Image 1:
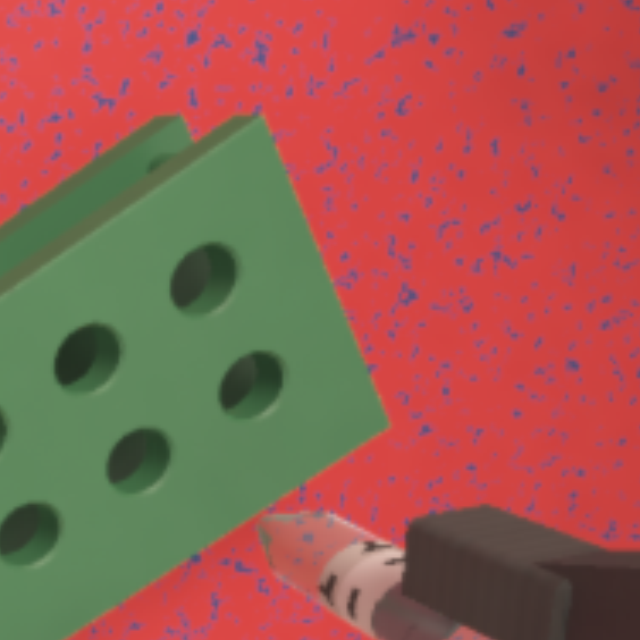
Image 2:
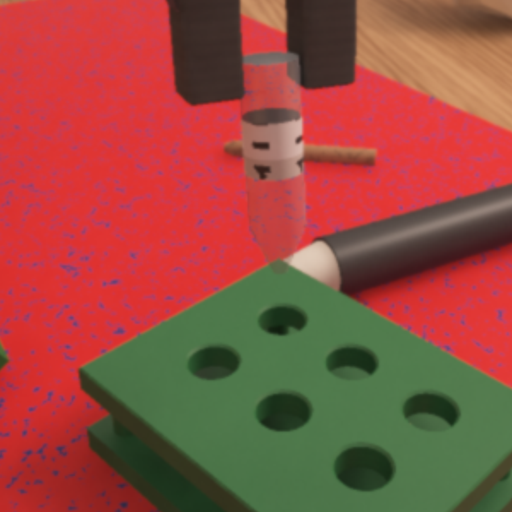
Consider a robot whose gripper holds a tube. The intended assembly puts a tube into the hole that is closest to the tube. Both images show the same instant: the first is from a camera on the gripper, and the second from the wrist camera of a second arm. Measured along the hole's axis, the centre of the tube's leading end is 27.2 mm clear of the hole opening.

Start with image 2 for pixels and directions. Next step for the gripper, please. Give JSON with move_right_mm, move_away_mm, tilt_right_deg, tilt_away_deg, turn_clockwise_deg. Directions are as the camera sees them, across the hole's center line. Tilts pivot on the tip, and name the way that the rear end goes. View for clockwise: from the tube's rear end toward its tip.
{"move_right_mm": 0.8, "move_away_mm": -3.1, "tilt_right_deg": 4, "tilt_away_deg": -8, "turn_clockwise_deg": 0}
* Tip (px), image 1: (266, 523)
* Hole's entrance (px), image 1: (140, 462)
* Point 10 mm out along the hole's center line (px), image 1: (190, 482)
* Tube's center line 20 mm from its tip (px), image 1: (381, 589)
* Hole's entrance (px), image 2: (282, 409)
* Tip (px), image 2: (280, 271)
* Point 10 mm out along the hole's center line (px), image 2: (283, 365)
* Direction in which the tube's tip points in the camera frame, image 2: [0.04, 0.91, 0.40]
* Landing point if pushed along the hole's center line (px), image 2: (278, 397)
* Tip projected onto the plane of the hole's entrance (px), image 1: (119, 464)
